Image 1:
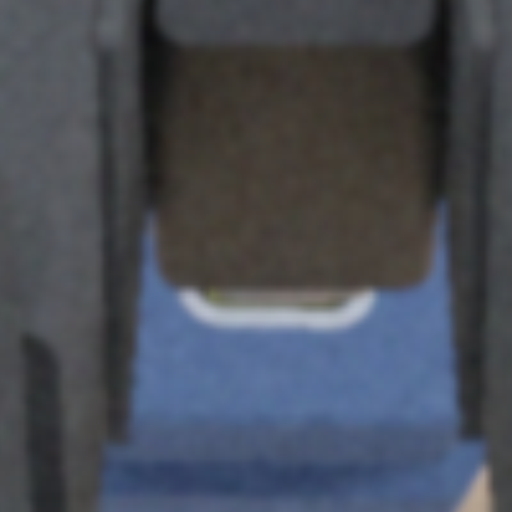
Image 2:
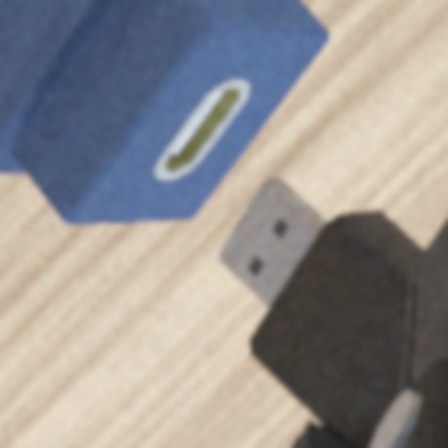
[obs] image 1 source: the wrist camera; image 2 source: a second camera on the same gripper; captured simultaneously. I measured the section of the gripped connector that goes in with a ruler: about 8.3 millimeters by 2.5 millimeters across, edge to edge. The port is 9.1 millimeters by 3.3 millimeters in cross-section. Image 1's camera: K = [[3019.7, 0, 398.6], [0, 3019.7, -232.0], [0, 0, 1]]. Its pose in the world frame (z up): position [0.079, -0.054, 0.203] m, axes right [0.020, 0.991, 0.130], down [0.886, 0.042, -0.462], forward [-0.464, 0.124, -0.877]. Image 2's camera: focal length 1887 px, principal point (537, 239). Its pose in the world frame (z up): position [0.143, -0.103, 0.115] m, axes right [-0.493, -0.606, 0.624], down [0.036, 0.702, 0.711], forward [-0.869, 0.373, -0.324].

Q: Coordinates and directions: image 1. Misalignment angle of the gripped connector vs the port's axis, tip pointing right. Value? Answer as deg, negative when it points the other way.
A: 7

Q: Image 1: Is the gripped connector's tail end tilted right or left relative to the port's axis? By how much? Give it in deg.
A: 7° left

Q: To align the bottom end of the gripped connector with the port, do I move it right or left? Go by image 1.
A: left

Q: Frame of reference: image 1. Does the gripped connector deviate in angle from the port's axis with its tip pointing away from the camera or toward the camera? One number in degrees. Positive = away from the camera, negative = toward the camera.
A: -2

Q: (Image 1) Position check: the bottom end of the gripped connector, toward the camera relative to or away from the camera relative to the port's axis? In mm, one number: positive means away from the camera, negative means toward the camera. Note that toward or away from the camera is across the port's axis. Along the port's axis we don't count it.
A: -3
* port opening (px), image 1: (276, 281)
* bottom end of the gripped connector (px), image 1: (295, 279)
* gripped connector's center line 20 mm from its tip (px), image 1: (295, 112)
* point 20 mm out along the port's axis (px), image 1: (315, 152)
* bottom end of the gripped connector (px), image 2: (248, 217)
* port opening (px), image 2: (202, 130)
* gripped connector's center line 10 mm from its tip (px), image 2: (339, 304)
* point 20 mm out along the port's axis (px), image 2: (354, 316)
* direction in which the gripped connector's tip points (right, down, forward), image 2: [-0.71, -0.63, 0.30]
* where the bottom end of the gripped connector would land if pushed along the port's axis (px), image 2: (176, 130)
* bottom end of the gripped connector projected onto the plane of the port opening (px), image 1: (277, 334)
